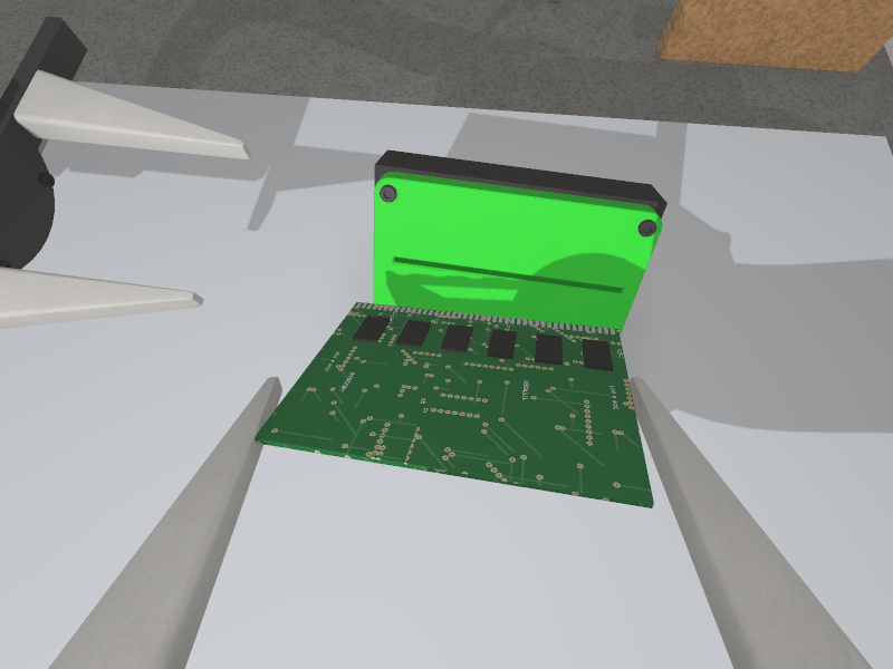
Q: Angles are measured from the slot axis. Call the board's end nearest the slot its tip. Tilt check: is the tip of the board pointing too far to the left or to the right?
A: right
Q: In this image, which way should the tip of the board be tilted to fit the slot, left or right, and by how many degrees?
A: Left, 6 degrees
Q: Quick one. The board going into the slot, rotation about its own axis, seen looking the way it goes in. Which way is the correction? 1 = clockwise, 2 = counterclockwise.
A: 1
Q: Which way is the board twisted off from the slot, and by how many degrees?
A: Counterclockwise, 6°
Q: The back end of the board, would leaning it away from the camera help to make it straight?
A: Yes
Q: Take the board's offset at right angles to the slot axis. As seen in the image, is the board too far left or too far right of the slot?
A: Too far left
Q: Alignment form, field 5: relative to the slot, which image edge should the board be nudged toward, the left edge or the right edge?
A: Right edge
